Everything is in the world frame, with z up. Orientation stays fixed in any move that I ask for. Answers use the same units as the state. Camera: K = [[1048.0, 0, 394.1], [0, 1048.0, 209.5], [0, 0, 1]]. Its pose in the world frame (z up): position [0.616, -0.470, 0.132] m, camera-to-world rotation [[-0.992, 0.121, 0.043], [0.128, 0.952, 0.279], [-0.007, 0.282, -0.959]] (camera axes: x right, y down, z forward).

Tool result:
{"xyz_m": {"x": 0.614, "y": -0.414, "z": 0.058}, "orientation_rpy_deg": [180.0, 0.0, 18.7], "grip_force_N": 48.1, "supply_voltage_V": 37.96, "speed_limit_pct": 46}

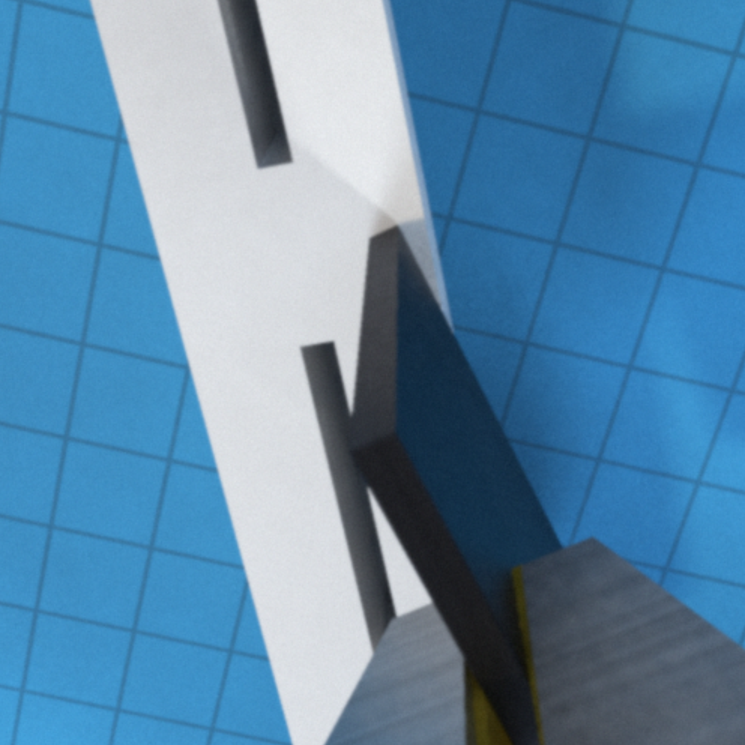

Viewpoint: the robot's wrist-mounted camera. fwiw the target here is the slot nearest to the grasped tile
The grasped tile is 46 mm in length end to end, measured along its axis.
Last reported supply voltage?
37.96 V
